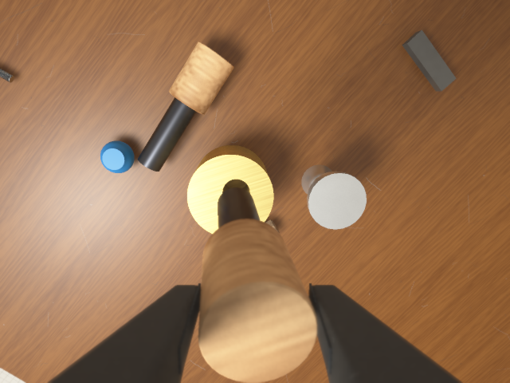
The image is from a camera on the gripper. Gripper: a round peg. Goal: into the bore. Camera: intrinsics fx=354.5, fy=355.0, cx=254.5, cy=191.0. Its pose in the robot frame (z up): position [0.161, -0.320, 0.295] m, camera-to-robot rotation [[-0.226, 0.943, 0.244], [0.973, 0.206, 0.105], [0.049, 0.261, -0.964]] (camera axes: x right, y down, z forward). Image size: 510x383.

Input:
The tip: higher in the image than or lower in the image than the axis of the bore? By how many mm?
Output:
12 mm higher

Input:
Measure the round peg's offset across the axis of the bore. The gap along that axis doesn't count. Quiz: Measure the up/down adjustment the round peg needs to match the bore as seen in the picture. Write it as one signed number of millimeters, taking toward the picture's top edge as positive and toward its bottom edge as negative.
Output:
-12 mm

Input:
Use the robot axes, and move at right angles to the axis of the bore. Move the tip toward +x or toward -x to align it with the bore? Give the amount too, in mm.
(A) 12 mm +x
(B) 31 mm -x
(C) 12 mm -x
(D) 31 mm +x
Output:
A

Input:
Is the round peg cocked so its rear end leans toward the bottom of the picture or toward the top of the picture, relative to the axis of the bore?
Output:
Down

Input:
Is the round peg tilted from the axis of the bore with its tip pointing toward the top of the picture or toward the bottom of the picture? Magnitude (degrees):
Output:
2.6° up

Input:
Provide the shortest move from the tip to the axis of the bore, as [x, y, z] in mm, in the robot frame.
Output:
[11.8, 2.7, 0.0]

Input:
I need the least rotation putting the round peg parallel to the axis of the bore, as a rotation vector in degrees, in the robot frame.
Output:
[4, -2, 0]

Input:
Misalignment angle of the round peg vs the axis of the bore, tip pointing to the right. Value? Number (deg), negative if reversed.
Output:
-3.7

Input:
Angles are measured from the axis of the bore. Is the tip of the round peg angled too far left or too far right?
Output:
Too far left

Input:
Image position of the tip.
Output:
(235, 205)

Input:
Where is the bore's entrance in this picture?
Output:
(236, 192)

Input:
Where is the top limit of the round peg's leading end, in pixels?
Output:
(235, 187)

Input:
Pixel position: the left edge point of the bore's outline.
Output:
(222, 192)

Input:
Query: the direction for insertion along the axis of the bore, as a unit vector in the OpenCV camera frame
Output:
[-0.05, -0.26, 0.96]

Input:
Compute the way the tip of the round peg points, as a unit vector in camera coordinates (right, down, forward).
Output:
[-0.11, -0.30, 0.95]

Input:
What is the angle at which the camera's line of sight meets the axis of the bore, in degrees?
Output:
15.3

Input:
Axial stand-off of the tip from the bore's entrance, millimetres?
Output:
Can't tell exactly from this far: roughly 54 to 80 mm. A closer look would settle it.

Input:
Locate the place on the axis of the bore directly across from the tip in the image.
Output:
(235, 227)

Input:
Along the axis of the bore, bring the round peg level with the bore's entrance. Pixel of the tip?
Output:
(236, 176)

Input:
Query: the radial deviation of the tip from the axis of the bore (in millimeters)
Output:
12
